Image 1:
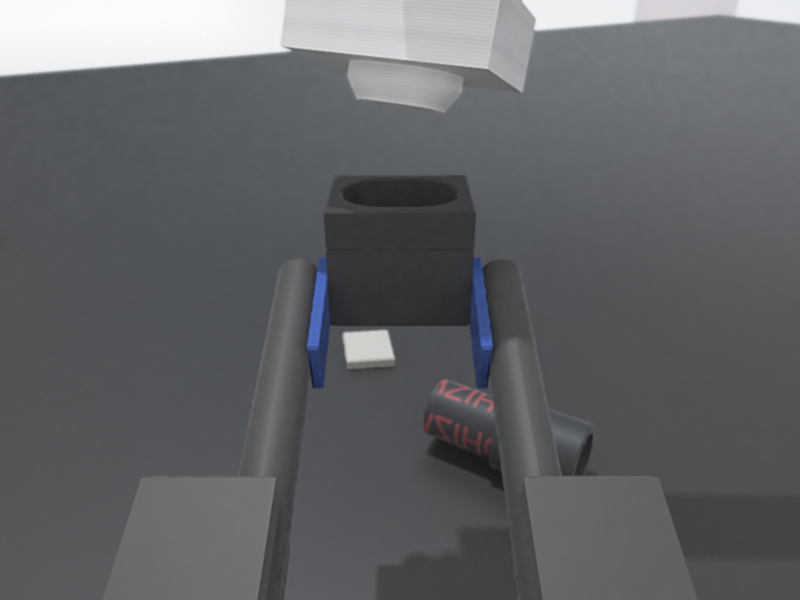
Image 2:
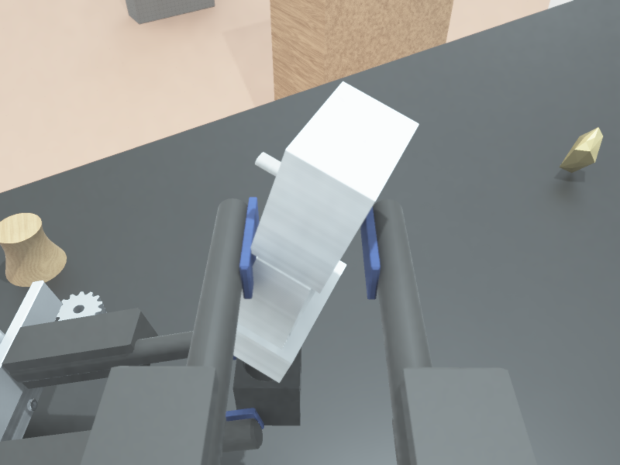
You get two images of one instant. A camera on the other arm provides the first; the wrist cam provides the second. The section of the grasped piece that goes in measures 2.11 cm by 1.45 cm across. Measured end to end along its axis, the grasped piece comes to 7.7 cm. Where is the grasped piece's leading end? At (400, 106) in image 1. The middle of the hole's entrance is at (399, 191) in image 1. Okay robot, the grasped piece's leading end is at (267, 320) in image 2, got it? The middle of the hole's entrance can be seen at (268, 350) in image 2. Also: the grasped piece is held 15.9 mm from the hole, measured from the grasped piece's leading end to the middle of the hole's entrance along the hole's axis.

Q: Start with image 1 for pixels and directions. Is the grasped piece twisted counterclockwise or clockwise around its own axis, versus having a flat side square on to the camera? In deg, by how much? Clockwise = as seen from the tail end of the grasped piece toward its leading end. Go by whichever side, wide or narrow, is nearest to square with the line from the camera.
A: clockwise, 23°
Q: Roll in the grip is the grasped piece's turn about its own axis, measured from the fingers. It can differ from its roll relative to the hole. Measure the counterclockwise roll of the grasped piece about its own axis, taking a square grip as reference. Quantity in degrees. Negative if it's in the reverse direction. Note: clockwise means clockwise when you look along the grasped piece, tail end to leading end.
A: -26
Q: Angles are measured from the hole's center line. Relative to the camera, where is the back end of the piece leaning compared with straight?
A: Away from the camera
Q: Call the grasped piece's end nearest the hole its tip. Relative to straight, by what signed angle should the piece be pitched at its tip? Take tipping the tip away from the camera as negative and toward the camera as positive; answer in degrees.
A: -17°
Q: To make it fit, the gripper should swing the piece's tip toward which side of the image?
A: Right
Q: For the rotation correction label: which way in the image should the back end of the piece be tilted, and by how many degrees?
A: Left, 9°
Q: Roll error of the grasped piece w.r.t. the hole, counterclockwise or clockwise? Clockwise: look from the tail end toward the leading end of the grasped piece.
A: clockwise
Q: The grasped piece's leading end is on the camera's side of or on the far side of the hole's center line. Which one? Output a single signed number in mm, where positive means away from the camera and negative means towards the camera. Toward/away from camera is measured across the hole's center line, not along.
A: 0
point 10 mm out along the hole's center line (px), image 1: (399, 139)
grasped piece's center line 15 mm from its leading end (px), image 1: (413, 19)
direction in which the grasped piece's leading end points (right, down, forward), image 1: [-0.16, 0.97, 0.20]
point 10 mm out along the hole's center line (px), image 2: (267, 331)
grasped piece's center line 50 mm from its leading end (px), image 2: (316, 220)
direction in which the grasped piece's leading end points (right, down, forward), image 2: [-0.29, 0.59, 0.75]
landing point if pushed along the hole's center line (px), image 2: (270, 350)
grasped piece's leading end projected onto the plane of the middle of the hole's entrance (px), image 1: (400, 190)
